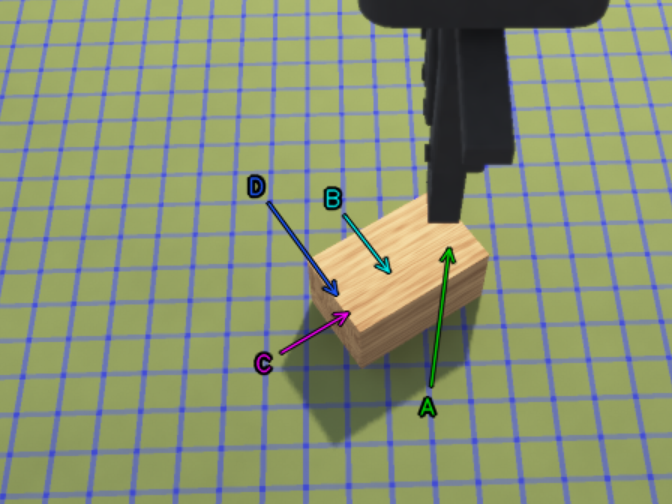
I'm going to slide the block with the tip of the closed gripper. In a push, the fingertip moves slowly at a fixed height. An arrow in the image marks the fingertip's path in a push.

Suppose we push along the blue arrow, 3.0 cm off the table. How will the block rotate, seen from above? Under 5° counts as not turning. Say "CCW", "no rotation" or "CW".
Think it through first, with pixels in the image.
The push goes from [268, 203] to [336, 294].
In the image, it goes mostly down.
The center of mass is at [397, 278]. Projected to the push's height, it's at [397, 267].
The push's line passes left of the center of mass.
Pushing down, left of the center of mass, turns it counterclockwise.
Answer: CCW
